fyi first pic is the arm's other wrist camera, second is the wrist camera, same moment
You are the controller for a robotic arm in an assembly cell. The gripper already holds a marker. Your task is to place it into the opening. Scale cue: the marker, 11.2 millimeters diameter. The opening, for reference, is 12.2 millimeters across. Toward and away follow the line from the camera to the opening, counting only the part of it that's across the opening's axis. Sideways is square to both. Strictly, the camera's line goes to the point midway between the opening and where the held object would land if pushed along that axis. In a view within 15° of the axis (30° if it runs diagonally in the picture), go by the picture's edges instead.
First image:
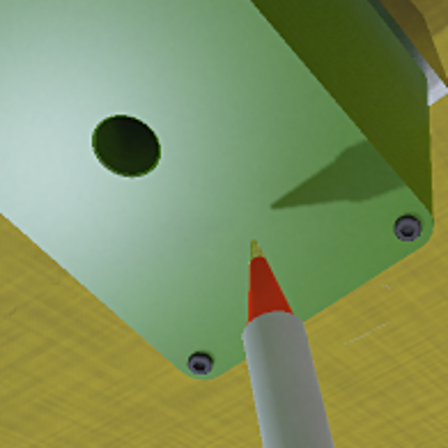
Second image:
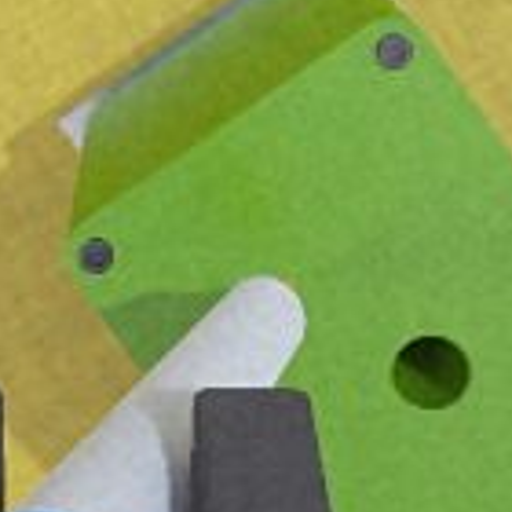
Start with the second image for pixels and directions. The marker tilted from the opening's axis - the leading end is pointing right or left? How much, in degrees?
9 degrees right
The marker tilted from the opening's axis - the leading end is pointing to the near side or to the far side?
far side
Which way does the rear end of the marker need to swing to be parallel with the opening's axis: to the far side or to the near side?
far side
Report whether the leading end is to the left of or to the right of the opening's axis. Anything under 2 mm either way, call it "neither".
left
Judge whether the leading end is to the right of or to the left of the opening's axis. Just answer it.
left
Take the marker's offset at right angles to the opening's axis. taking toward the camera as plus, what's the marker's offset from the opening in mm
+24.1 mm
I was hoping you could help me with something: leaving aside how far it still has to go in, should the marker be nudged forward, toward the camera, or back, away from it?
back
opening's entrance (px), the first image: (126, 146)
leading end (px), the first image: (253, 241)
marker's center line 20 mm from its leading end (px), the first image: (269, 314)
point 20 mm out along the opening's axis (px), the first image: (100, 198)
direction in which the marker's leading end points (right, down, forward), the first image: [-0.24, -0.72, 0.65]
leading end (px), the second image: (289, 285)
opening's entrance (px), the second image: (431, 374)
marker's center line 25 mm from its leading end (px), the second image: (263, 319)
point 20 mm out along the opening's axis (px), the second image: (460, 438)
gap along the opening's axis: 7.3 mm
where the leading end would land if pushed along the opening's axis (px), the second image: (284, 267)
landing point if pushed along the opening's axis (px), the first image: (258, 222)
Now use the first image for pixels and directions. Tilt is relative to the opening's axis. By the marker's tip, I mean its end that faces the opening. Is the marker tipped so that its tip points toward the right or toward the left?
Its tip points toward the left.
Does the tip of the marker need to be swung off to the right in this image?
Yes.
